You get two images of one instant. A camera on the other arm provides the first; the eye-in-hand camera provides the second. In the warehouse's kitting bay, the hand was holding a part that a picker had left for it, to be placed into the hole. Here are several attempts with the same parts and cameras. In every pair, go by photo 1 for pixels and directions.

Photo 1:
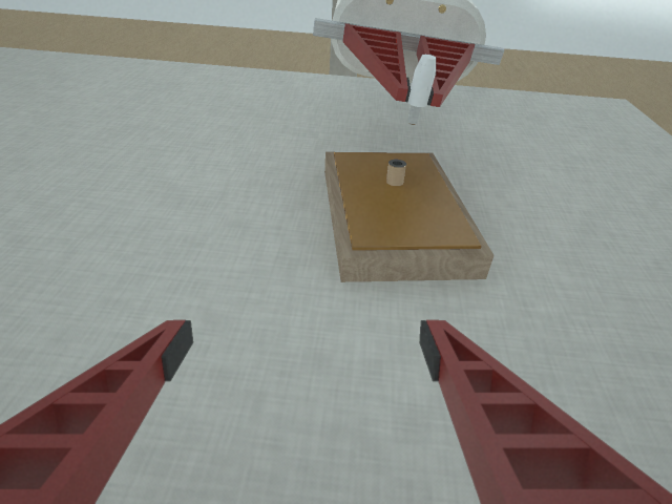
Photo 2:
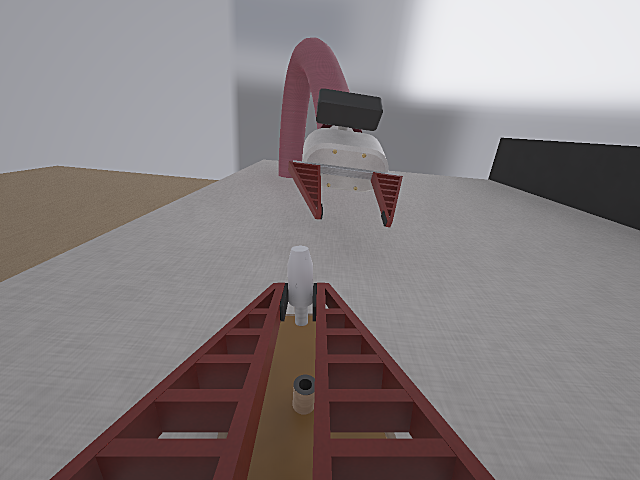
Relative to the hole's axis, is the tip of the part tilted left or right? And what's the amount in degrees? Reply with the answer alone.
Left, 5 deg

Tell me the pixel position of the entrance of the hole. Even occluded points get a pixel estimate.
(397, 163)

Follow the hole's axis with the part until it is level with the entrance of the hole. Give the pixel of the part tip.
(404, 169)

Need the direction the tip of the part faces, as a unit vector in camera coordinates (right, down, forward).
[-0.13, 0.75, 0.65]

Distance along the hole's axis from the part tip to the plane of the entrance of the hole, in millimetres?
26.8 mm

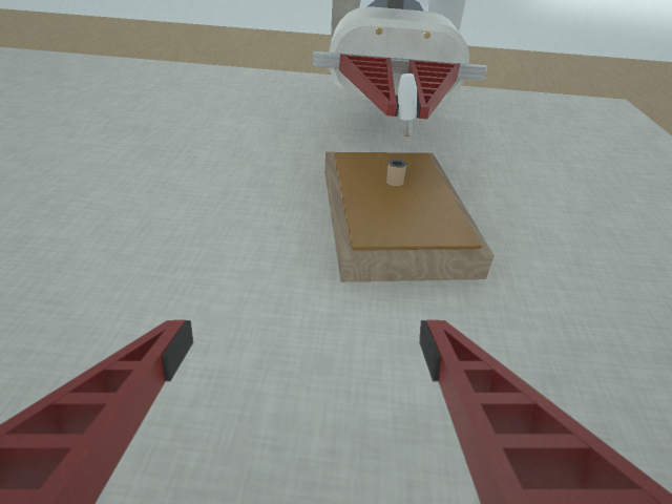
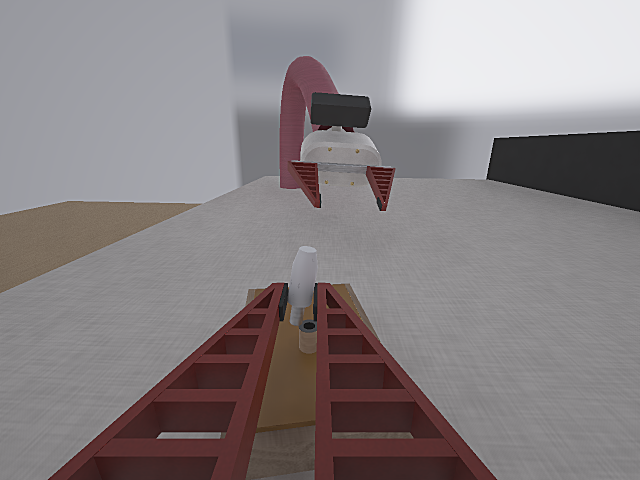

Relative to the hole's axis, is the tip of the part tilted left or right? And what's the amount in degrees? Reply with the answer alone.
Right, 9 deg

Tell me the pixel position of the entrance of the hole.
(397, 163)

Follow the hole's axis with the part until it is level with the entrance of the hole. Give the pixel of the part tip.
(405, 153)

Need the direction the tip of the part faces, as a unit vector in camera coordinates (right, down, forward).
[0.10, 0.80, 0.59]

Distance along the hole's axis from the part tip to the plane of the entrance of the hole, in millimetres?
11.4 mm

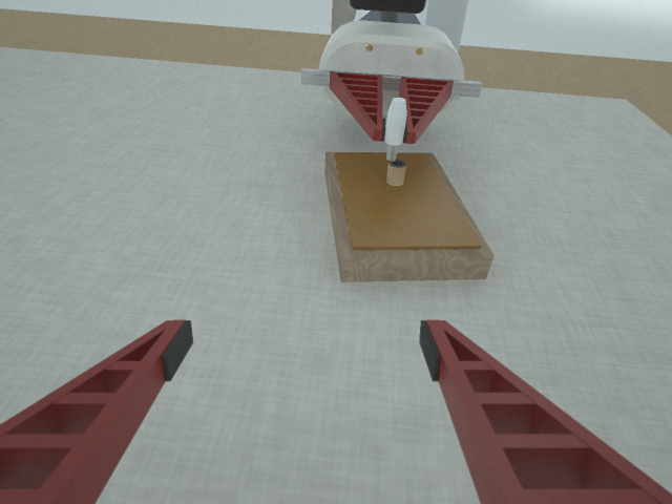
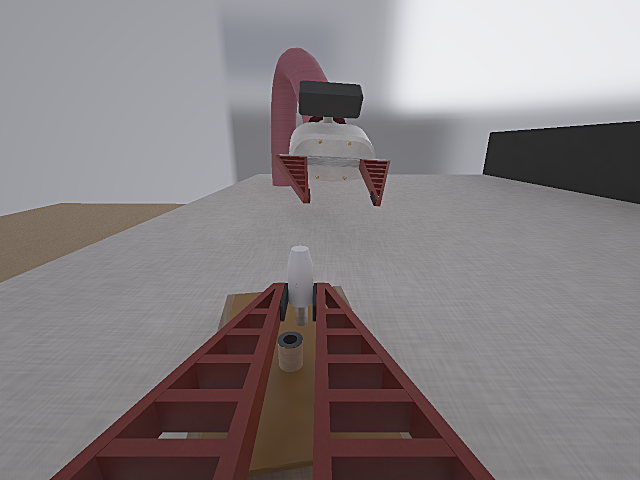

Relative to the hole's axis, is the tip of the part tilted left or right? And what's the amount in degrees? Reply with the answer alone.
0 deg

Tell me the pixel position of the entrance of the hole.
(397, 163)

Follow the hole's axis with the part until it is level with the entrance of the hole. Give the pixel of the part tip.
(389, 166)

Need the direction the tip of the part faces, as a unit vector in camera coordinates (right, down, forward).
[-0.05, 0.79, 0.61]

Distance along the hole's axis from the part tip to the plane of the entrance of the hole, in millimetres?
4.1 mm

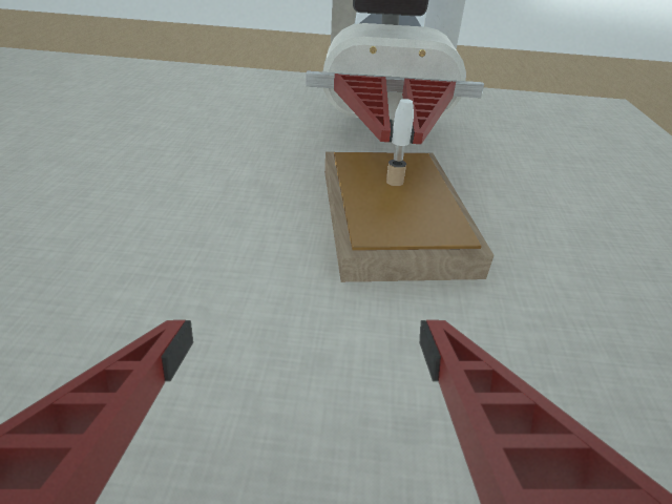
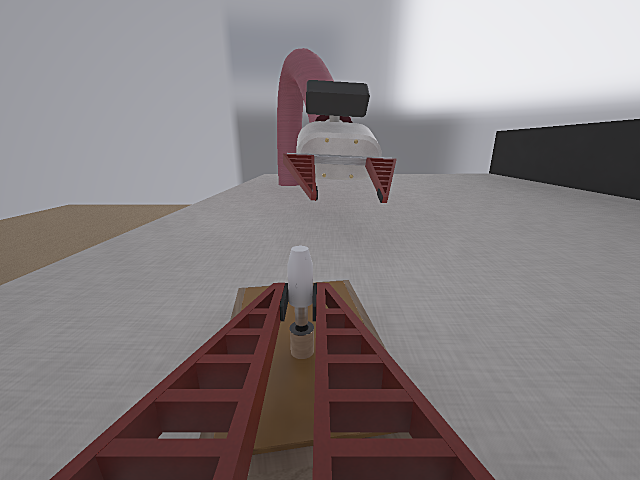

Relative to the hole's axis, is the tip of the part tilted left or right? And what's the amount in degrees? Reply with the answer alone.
0 deg

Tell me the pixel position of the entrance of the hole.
(397, 163)

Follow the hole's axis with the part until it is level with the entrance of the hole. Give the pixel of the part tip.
(397, 163)

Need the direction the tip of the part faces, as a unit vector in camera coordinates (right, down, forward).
[-0.05, 0.80, 0.60]

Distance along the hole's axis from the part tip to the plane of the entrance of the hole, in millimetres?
1.9 mm

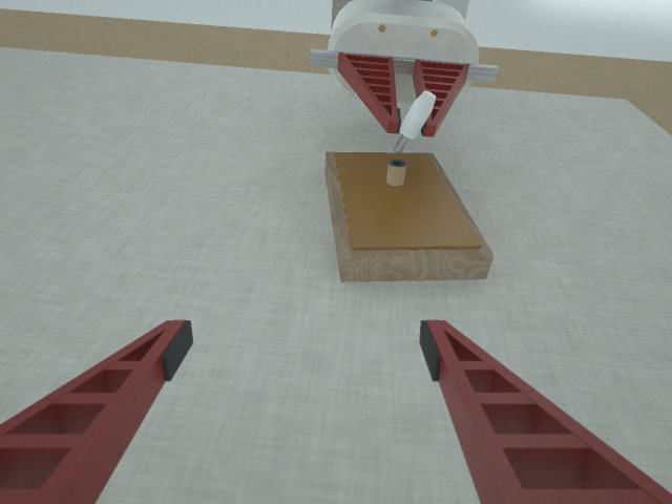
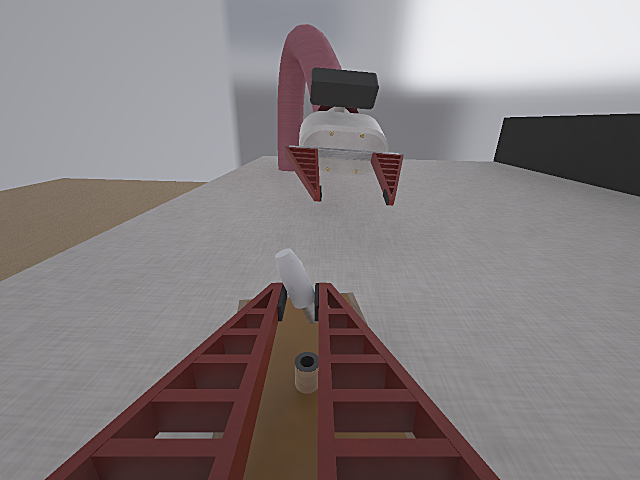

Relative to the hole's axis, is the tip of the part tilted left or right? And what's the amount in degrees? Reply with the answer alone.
Left, 21 deg

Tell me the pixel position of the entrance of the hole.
(397, 163)

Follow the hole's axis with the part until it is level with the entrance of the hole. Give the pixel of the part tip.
(393, 171)

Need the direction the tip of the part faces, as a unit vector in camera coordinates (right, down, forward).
[-0.41, 0.70, 0.58]

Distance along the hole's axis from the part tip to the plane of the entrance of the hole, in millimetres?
12.1 mm

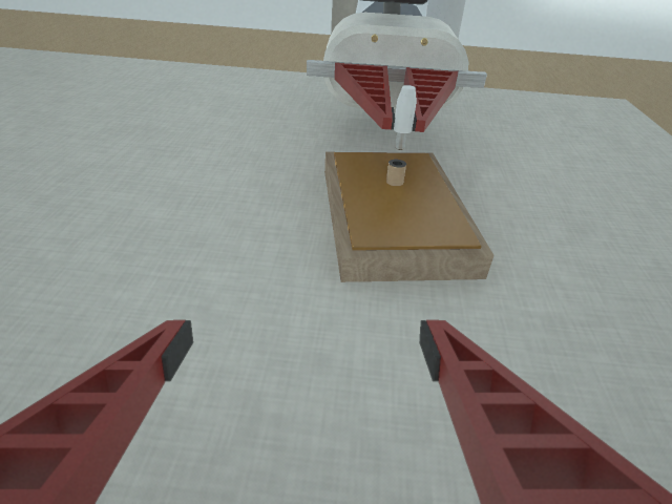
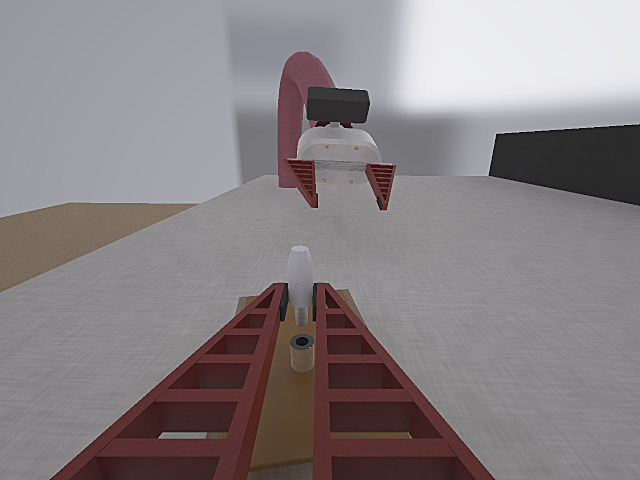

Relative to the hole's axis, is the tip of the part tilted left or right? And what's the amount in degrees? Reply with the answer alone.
0 deg

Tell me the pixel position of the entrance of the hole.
(397, 163)

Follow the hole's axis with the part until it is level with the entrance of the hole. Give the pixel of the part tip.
(397, 163)

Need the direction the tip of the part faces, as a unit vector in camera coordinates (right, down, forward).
[-0.05, 0.79, 0.61]

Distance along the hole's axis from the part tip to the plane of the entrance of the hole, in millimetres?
9.0 mm
